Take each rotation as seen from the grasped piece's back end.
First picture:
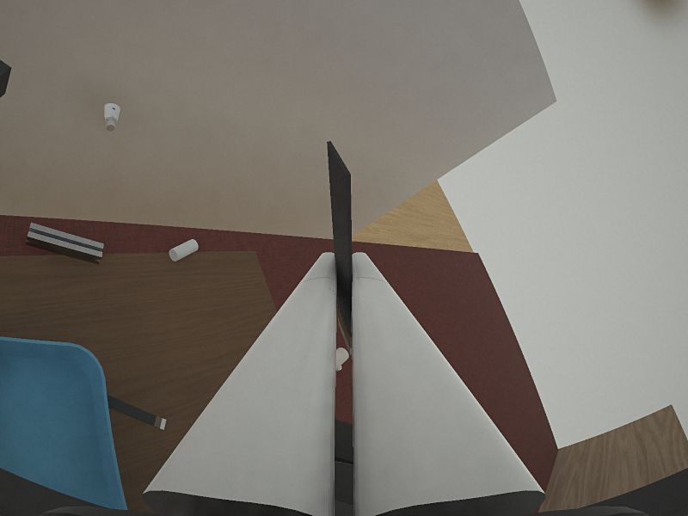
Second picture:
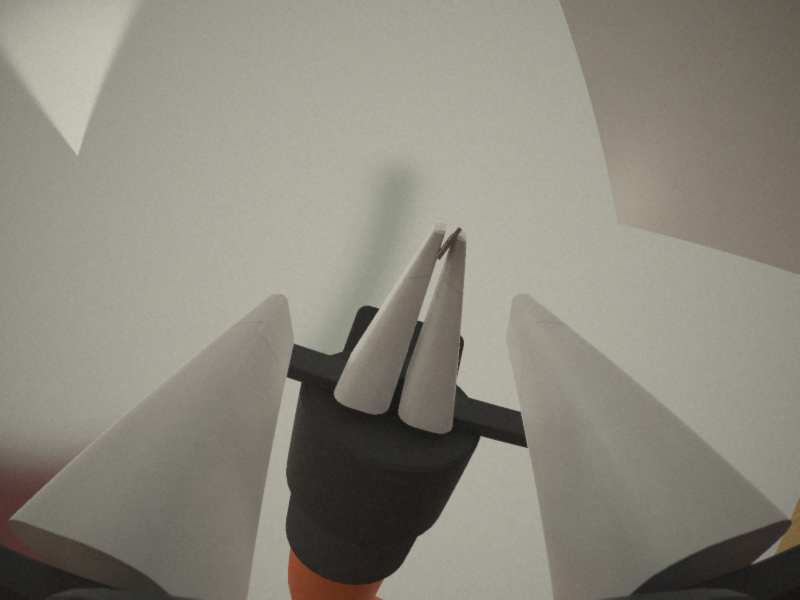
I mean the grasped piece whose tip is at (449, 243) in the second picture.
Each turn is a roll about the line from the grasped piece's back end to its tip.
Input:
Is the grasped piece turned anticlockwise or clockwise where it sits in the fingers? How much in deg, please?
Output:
anticlockwise, 19°
